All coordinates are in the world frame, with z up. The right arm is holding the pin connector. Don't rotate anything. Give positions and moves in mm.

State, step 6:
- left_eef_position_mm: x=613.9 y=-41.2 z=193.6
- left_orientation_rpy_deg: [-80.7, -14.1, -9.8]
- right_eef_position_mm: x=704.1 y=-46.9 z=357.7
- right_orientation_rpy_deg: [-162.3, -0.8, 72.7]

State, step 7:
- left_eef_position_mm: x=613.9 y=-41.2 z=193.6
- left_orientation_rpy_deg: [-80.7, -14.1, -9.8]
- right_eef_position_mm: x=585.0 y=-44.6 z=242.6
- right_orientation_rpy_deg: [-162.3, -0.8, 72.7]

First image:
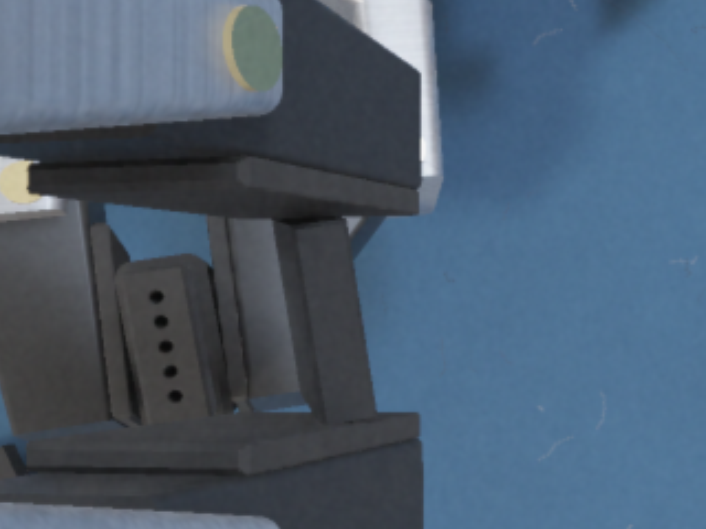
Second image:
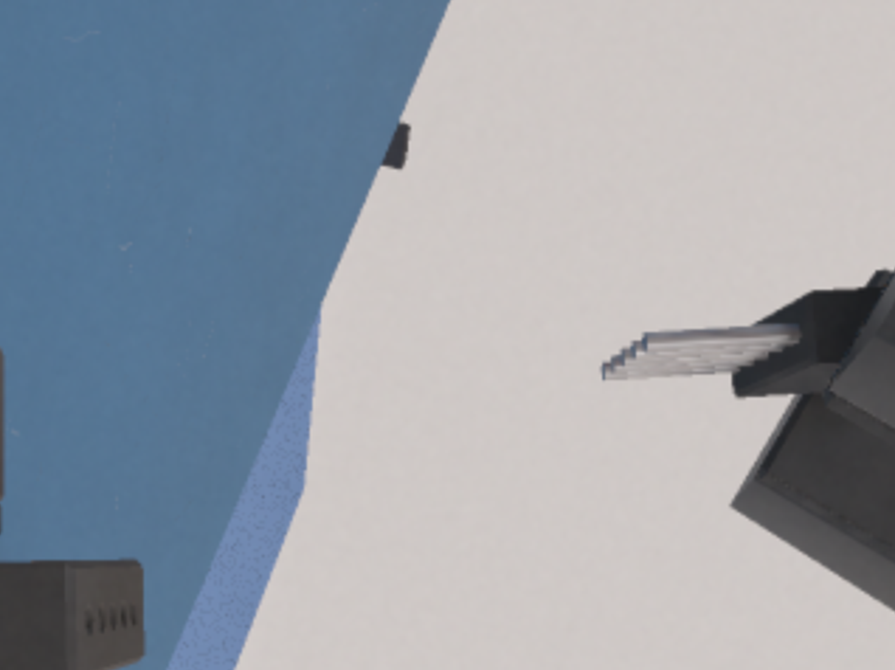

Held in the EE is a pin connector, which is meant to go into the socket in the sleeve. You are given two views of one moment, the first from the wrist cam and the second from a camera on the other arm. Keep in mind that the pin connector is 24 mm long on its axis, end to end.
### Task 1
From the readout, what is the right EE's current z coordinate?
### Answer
242.6 mm
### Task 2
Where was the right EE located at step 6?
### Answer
x=704.1 y=-46.9 z=357.7
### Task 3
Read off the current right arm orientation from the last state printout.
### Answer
[-162.3, -0.8, 72.7]
